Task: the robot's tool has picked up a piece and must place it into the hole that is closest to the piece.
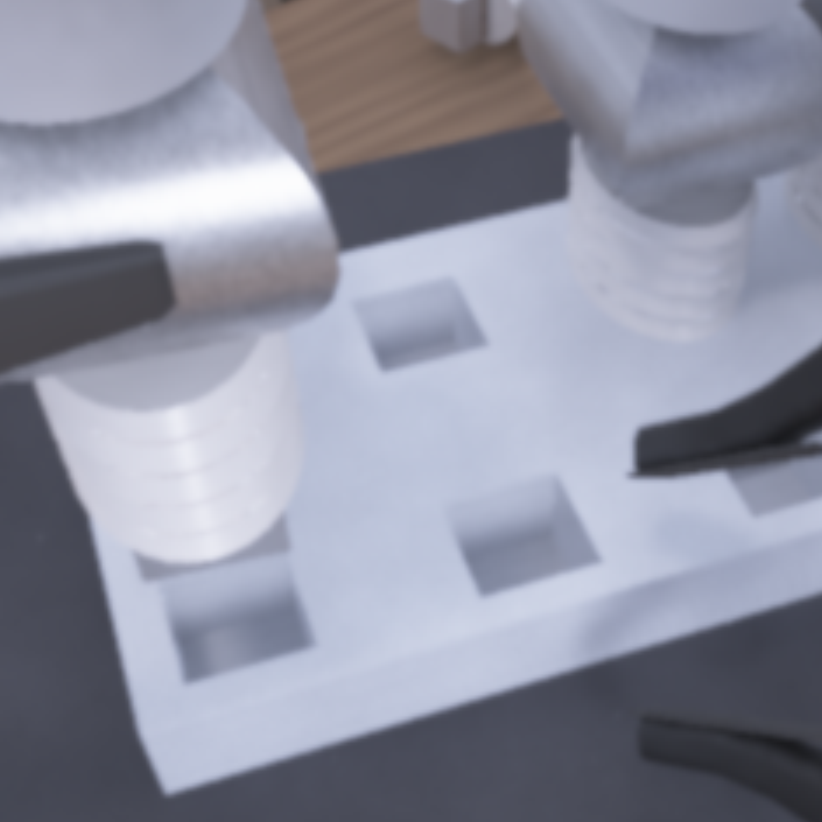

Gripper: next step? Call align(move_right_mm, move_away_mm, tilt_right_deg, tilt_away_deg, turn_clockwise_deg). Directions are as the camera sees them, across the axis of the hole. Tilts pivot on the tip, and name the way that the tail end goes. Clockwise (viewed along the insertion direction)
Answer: align(0.0, 0.0, 0, 0, -4)
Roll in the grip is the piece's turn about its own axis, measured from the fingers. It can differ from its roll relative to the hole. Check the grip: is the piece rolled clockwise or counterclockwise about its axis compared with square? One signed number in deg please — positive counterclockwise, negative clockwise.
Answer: -1
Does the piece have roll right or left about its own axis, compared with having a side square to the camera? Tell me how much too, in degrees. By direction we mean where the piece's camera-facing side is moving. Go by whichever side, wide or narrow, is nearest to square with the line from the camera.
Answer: Left, 3 degrees
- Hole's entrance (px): [235, 613]
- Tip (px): [208, 514]
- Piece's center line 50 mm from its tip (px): [118, 188]
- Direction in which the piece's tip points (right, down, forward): [0.02, 0.60, 0.80]
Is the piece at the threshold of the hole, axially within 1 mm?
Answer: No
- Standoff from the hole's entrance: 22.0 mm
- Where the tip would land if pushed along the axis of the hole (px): [235, 613]
